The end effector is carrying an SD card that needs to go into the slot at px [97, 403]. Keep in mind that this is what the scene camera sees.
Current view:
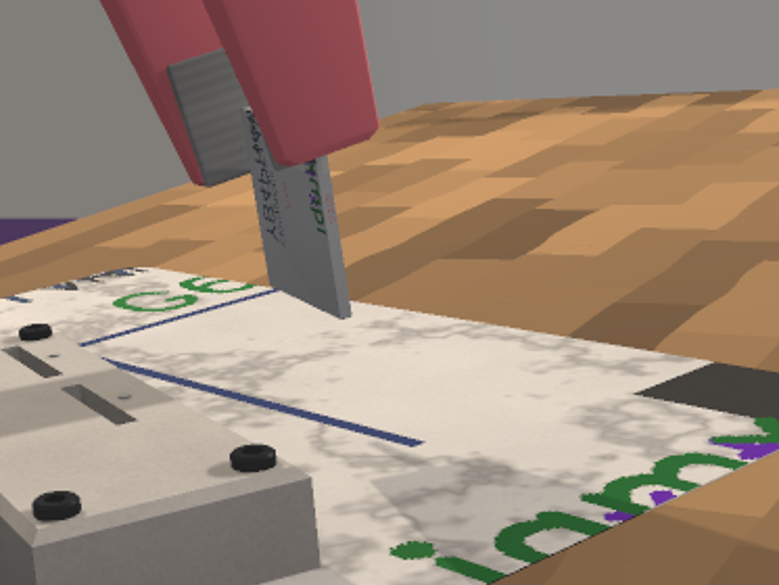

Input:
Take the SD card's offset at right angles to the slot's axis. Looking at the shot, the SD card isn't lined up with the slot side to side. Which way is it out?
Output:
Right
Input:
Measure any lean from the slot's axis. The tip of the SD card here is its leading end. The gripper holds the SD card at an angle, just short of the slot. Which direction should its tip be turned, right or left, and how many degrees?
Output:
Left, 4 degrees
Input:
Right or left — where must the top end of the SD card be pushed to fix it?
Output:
It must be pushed to the right.
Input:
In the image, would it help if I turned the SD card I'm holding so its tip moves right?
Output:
No
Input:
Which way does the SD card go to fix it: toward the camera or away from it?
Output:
Toward the camera, 18.7 mm.
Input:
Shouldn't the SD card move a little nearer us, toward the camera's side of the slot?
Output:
Yes
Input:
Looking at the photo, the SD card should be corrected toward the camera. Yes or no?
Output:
Yes
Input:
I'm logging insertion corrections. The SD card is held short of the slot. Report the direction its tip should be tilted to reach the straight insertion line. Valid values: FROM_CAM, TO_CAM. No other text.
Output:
TO_CAM
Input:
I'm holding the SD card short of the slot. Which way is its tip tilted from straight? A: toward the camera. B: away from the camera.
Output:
B
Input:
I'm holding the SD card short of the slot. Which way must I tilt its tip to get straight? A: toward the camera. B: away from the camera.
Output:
A
